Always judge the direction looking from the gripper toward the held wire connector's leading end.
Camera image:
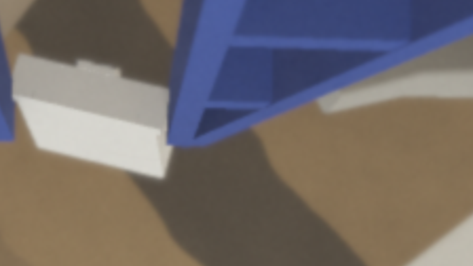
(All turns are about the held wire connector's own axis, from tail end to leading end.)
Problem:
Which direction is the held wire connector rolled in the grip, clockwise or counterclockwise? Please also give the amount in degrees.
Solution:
14.1 deg clockwise
